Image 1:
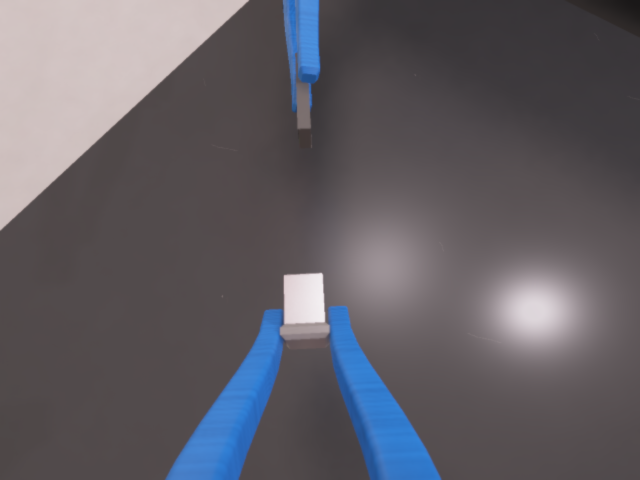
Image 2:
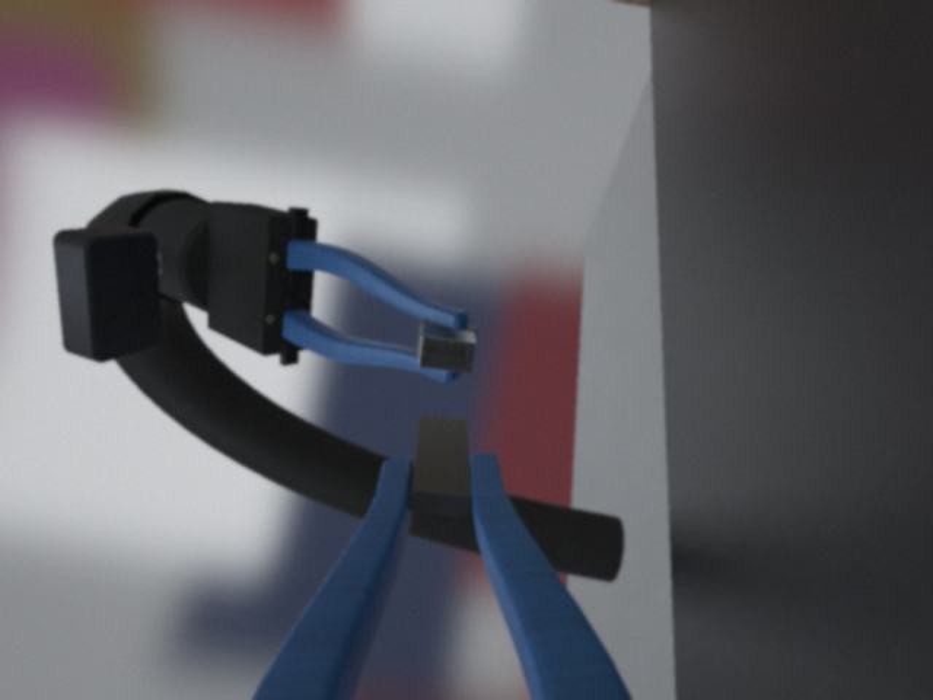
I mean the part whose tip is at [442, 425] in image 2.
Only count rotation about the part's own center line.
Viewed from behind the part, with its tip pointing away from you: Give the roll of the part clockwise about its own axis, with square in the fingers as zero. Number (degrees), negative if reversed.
12

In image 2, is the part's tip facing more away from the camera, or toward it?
Away
